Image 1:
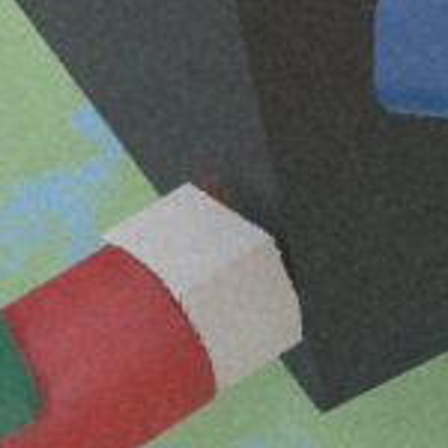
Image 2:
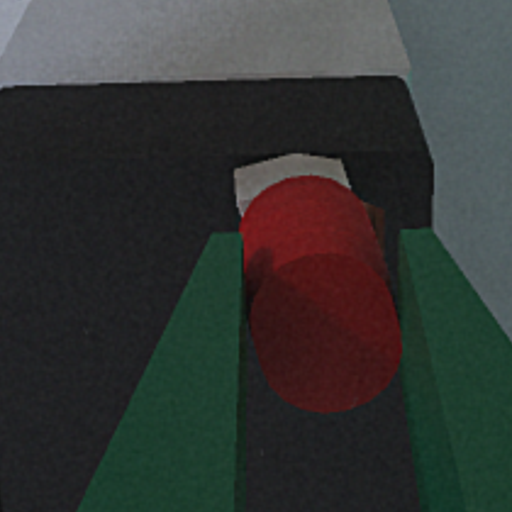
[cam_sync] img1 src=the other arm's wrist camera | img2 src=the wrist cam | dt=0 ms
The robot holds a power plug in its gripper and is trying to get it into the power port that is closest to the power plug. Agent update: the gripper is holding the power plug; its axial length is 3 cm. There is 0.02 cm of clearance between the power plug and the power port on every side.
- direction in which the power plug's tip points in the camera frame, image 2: [-0.06, -0.22, 0.97]
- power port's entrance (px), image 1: (243, 250)
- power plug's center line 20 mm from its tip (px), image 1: (76, 373)
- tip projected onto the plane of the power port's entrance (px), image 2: (300, 209)

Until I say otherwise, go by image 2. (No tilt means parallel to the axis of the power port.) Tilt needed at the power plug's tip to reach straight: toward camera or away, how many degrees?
Toward, 7°
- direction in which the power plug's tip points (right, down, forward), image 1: [0.80, -0.51, 0.32]

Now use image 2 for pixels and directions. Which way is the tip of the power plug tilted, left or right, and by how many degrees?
Left, 3 degrees

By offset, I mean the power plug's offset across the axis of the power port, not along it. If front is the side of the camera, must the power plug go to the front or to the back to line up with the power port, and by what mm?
To the back, 7 mm.

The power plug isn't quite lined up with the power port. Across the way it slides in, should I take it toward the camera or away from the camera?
away
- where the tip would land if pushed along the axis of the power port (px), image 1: (264, 257)
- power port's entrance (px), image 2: (331, 251)
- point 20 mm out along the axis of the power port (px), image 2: (344, 347)

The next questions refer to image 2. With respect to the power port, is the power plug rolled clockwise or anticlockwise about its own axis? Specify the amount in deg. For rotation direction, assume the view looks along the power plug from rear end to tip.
anticlockwise, 13 degrees

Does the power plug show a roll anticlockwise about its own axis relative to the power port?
yes
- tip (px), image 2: (301, 214)
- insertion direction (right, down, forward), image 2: [-0.02, -0.35, 0.94]
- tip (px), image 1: (252, 262)
